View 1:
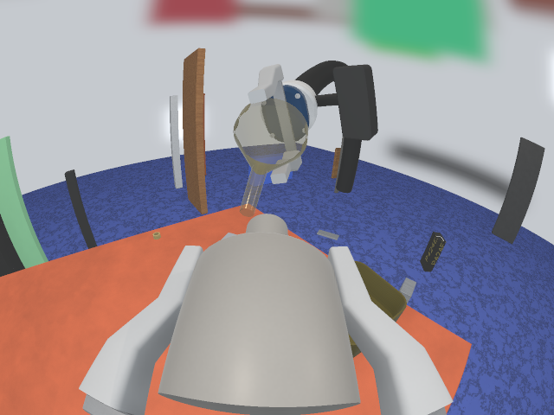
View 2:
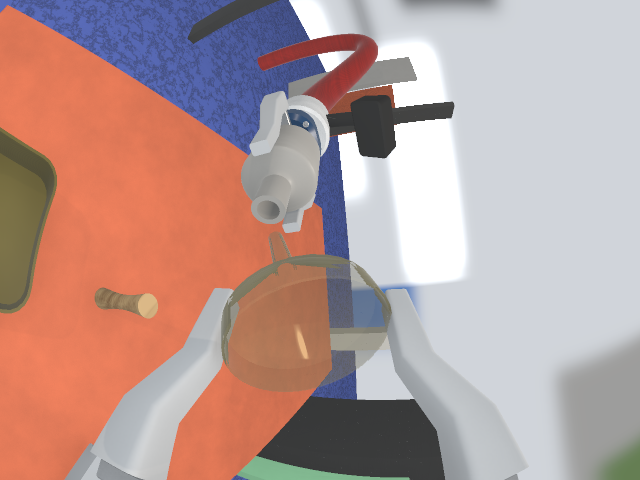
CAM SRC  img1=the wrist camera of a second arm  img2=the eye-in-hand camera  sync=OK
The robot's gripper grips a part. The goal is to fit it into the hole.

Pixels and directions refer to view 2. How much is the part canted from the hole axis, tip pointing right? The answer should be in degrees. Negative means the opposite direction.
-13
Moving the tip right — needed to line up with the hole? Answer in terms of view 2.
no
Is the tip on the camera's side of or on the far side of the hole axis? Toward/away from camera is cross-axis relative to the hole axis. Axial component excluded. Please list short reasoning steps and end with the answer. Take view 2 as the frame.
View 2: tip at (275, 238), hole at (268, 210)
View 1: tip at (246, 212), hole at (267, 230)
Let g be the gap along the axis, d the offset away from view 2's camera, and s the offset to the right in view 2
s ≈ 7.9 mm
In view 2 it looks 12.5 mm out along the axis: 0.62 g + 0.78 d - 0.04 s = 12.5
In view 1 it looks 8.3 mm out along the axis: 0.63 g - 0.47 d + 0.62 s = 8.3
Solving: g = 11.1 mm, d = 7.6 mm
=> far side
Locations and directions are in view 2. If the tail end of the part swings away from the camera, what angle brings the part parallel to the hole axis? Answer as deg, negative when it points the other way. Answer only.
20
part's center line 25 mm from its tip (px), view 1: (257, 176)
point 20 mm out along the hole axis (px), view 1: (268, 207)
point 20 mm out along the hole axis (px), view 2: (259, 235)
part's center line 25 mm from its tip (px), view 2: (283, 263)
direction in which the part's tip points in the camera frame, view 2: [-0.29, -0.45, 0.85]
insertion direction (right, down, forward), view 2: [0.04, -0.68, 0.73]
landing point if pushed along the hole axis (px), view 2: (278, 224)
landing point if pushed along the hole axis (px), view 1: (243, 226)
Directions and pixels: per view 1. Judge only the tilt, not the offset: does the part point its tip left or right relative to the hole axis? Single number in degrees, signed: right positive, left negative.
-6
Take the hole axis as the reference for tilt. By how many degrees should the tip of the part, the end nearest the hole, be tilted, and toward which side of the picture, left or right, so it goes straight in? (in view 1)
6° to the right
